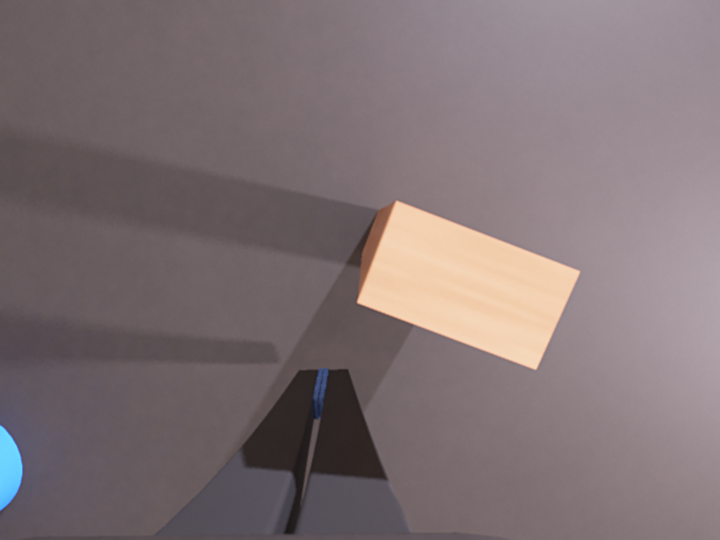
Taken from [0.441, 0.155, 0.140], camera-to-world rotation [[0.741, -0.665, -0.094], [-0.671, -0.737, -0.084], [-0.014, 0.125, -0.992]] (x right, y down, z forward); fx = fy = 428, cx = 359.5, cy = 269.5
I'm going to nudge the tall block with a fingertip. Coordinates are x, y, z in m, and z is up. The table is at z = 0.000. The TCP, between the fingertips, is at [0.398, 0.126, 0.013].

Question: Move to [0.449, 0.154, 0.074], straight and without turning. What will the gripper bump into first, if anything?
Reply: The tall block
